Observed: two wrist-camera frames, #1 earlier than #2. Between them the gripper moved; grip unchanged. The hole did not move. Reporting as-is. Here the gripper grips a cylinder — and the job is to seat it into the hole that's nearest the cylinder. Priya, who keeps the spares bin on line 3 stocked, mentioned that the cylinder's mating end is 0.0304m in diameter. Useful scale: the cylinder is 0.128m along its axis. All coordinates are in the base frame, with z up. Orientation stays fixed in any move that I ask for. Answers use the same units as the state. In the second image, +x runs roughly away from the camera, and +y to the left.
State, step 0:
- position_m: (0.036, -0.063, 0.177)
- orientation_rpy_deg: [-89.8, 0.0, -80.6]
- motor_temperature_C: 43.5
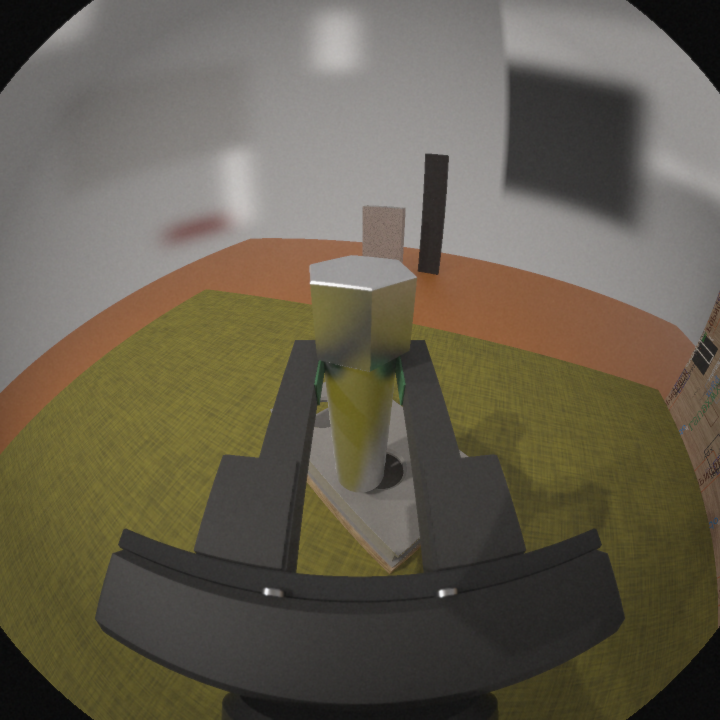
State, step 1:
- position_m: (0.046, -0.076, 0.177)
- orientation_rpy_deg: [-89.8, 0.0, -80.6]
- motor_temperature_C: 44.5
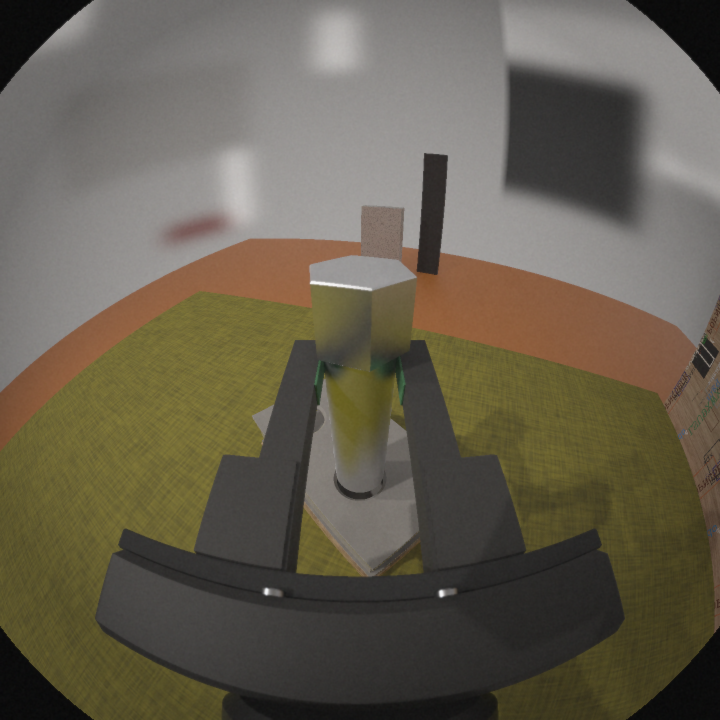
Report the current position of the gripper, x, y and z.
(0.046, -0.076, 0.177)
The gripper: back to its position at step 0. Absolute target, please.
(0.036, -0.063, 0.177)
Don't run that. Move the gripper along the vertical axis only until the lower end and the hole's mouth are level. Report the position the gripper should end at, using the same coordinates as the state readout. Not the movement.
(0.046, -0.076, 0.167)
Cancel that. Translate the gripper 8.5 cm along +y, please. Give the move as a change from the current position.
(0.000, 0.085, 0.000)
